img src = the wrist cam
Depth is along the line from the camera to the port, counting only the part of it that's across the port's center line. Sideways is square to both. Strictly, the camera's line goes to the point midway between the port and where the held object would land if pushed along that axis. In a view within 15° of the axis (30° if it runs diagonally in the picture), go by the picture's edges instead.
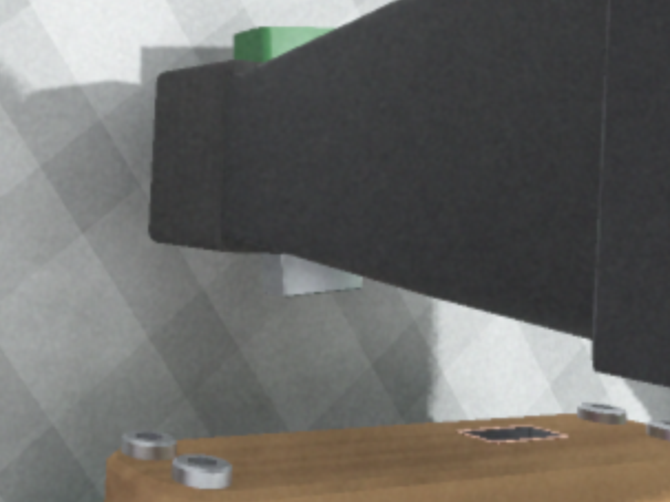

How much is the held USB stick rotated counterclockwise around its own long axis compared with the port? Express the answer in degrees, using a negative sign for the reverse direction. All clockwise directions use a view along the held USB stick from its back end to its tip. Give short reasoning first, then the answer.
Across its tip, its midline runs from x=273, y=296 to x=351, y=287
Matched to the port, that would run from x=274, y=296 to x=349, y=287
So it's rolled about 2° clockwise
Answer: -2

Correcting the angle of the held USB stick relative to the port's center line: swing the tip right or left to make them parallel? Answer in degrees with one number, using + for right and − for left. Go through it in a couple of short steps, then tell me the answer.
Tip at x=312, y=292
30 mm back along its center line: x=299, y=53
If it were straight, that would be at x=325, y=53
The difference has a component of 25.1 px left
At about 8.21 px/mm, that's 25.1 / 8.21 = 3.1 mm
Its back end leans asin(3.1 / 30) = 6° that way, so its tip points right
Answer: -6
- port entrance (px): x=512, y=434
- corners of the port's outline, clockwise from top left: x=460, y=431, x=530, y=426, x=565, y=436, x=493, y=442
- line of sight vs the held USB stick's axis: 84°
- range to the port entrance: 13.8 cm
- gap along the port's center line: 15.9 mm
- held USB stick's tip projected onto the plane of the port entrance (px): x=306, y=419
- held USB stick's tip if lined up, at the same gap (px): x=518, y=304
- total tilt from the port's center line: 6°
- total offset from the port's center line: 25.0 mm
